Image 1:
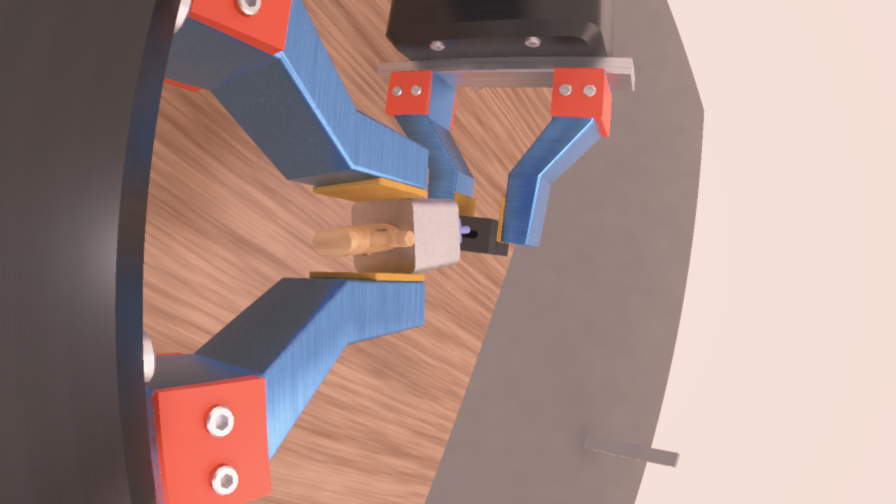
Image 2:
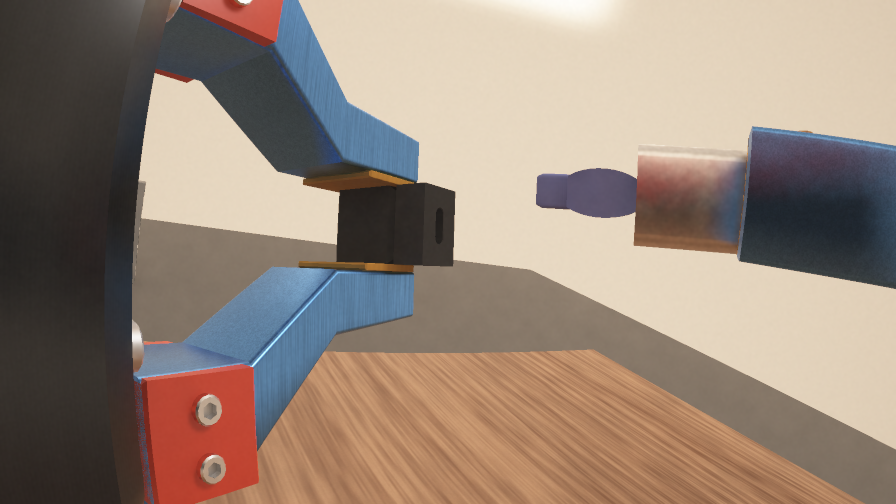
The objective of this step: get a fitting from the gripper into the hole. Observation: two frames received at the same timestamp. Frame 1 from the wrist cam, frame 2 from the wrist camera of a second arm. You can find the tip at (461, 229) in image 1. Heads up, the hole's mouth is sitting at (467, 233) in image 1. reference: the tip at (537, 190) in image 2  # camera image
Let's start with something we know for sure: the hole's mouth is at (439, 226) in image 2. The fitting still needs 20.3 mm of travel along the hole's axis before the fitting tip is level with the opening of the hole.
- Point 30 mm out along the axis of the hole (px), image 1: (427, 223)
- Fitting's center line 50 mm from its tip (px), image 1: (347, 240)
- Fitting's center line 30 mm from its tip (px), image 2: (706, 200)
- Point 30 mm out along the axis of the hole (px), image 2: (589, 223)
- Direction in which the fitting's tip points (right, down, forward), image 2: [-0.92, -0.08, 0.39]
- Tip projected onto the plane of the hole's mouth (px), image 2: (440, 195)
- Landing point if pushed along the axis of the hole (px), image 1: (485, 235)

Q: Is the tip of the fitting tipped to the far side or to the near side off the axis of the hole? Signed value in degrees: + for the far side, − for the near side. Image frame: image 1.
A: -3

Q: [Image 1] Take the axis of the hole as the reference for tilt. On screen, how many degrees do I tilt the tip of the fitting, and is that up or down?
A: 9°, down

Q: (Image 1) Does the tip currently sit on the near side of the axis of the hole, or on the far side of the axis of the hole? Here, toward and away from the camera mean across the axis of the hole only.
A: Near side

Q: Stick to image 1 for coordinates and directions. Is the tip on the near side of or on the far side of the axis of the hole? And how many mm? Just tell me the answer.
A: Near side, 6 mm

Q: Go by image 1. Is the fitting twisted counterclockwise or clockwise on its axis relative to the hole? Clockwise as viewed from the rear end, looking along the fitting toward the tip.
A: Counterclockwise

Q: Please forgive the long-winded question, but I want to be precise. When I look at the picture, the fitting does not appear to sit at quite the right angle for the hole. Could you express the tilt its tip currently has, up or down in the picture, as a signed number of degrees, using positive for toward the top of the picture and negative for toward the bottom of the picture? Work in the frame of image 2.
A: +5°

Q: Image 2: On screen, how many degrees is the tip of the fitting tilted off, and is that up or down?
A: 5°, up
